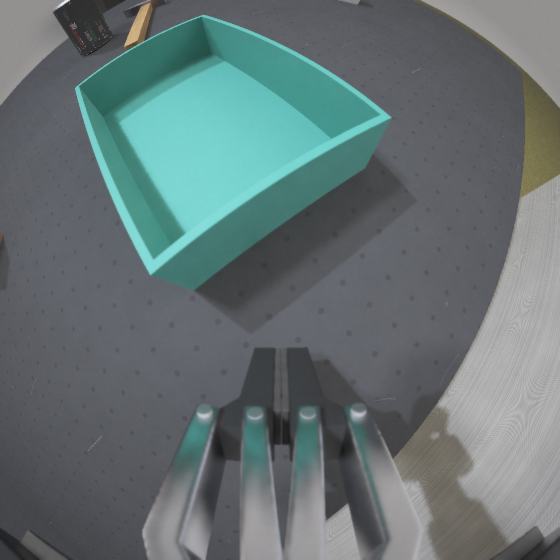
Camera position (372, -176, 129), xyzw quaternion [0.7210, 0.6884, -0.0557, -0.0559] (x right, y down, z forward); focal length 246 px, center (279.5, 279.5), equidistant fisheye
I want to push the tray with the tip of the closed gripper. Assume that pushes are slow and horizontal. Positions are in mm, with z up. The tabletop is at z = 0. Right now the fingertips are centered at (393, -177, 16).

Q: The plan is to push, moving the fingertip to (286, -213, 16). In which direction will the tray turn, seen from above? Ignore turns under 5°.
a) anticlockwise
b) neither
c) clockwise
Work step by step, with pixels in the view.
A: The push goes from (281, 364) to (209, 164).
In the view, it goes mostly up.
The center of mass is at (194, 110).
The push's line passes through the center of mass.
Pushing up, through the center of mass, slides it with almost no turn.
Answer: b

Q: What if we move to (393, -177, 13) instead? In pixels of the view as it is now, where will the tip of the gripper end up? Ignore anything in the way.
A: (281, 363)

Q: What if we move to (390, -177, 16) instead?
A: (280, 358)

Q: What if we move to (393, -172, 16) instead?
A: (291, 364)

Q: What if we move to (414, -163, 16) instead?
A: (312, 405)

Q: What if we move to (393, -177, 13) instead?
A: (281, 363)

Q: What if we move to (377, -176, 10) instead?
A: (282, 329)
